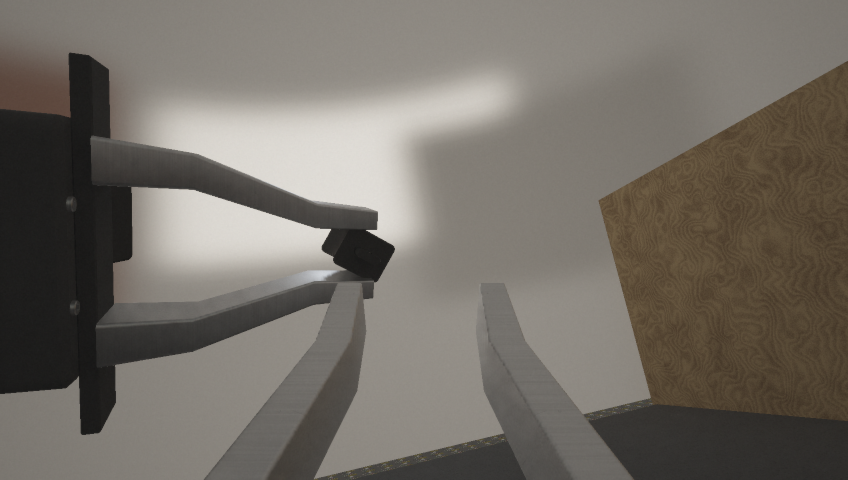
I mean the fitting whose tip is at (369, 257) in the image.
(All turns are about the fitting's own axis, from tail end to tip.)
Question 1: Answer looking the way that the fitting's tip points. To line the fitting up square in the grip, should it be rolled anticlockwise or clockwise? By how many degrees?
Clockwise, 27°
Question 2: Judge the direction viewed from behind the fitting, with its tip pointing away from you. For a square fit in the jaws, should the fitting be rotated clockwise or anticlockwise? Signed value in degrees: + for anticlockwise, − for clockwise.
-27
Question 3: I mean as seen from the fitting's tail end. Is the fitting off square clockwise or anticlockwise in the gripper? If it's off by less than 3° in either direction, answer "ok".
Anticlockwise
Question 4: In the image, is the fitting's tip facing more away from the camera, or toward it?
Toward
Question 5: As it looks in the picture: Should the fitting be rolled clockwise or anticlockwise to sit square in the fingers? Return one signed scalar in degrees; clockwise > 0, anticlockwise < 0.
-27
